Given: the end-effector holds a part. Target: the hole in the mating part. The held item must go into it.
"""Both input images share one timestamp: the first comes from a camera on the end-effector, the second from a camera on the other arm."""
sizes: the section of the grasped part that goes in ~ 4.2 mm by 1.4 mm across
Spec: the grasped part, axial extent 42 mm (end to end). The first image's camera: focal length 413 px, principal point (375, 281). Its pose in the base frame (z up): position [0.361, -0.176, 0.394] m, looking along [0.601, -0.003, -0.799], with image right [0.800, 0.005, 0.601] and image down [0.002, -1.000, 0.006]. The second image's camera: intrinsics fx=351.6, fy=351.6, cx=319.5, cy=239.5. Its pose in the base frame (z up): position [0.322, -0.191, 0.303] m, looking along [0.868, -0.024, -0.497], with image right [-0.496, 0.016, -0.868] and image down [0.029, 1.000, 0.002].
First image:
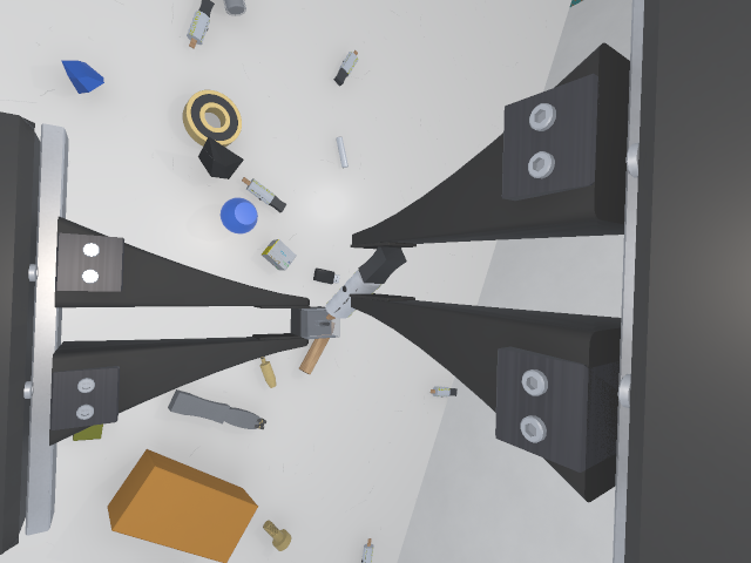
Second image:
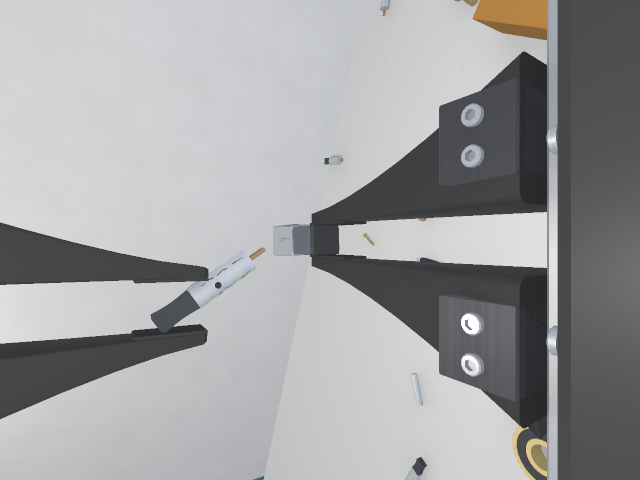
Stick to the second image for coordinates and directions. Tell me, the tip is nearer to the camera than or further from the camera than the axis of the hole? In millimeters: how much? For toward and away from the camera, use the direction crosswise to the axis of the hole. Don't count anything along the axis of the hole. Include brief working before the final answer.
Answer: The second image: tip at (263, 249), hole at (282, 240)
The first image: tip at (330, 317), hole at (324, 324)
Let g be the gap along the axis, d the offset away from the second image's camera, and s the offset downward in the second image
s ≈ 3.3 mm
In the second image it looks 6.7 mm out along the axis: 0.85 g + 0.52 d - 0.01 s = 6.7
In the first image it looks 1.5 mm out along the axis: 0.39 g + 0.89 d - 0.24 s = 1.5
Solving: g = 8.7 mm, d = -1.2 mm
Final answer: nearer, 1.2 mm

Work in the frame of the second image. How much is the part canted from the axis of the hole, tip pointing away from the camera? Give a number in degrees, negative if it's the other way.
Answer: -11

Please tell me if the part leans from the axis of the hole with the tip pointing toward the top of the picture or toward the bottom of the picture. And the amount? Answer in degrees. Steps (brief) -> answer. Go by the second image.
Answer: Tip at (263, 249)
30 mm back along its center line: (190, 300)
If it were straight, that would be at (177, 250)
The difference has a component of 51.9 px toward the bottom of the picture
At about 3.13 px/mm, that's 51.9 / 3.13 = 16.6 mm
Its rear end leans asin(16.6 / 30) = 34° that way, so its tip points toward the top of the picture
Final answer: up, 34°
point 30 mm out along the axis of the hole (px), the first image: (357, 332)
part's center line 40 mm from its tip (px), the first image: (389, 257)
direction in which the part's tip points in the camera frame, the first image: [-0.55, 0.55, 0.64]
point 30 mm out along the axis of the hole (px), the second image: (203, 240)
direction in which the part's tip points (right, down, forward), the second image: [0.74, -0.55, 0.38]
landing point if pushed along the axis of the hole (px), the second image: (283, 248)
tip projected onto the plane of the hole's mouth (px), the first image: (322, 316)

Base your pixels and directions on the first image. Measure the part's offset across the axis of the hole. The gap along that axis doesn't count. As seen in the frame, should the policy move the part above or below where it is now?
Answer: Below

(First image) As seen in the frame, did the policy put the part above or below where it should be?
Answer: Above

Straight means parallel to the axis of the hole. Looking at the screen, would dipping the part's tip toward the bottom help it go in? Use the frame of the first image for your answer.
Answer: No

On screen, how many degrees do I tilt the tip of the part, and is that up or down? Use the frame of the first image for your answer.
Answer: 35°, up
